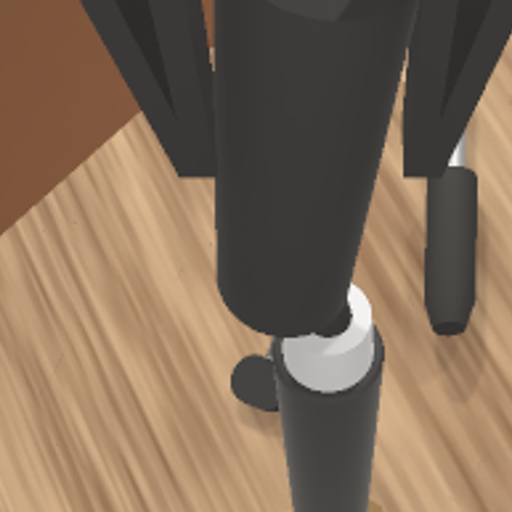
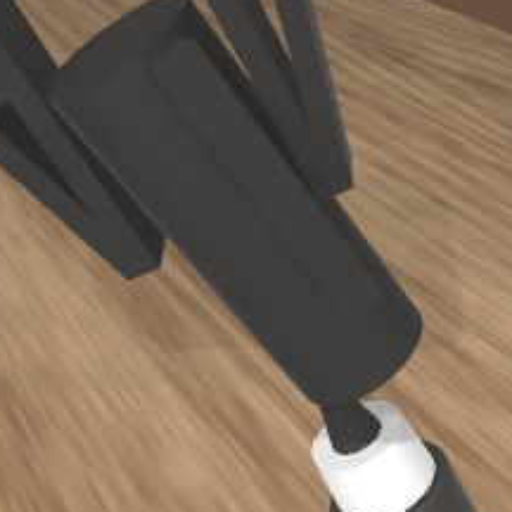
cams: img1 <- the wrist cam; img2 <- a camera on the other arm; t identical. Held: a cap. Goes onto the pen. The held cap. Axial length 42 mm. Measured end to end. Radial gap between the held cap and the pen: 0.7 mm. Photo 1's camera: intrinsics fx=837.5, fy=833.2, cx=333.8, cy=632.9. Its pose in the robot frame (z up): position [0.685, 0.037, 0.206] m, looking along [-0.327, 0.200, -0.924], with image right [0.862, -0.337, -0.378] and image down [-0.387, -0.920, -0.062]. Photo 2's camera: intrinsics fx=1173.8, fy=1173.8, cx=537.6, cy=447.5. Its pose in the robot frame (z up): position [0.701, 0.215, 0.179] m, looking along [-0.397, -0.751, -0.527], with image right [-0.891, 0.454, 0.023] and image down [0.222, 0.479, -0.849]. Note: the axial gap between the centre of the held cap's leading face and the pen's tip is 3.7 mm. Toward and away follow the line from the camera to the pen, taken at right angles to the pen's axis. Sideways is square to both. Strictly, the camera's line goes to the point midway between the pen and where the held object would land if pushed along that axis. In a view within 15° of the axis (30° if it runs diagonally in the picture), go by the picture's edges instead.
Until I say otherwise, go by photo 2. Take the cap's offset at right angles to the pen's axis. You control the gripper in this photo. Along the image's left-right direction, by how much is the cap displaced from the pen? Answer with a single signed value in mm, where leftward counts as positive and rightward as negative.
-5.5 mm

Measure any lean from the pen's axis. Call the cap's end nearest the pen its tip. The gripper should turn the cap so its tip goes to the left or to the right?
So the tip goes to the left.

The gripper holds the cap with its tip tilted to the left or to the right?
The tip is tilted to the right.
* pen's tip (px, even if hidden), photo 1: (327, 289)
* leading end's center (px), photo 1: (283, 279)
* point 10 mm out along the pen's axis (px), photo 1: (326, 236)
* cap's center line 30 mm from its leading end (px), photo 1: (307, 69)
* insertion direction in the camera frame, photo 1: [0.00, 0.21, 0.98]
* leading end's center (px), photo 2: (363, 354)
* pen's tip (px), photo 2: (335, 400)
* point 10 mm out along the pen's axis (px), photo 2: (294, 336)
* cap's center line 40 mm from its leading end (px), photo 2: (130, 62)
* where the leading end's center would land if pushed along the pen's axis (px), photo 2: (376, 378)
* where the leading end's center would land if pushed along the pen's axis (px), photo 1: (284, 297)
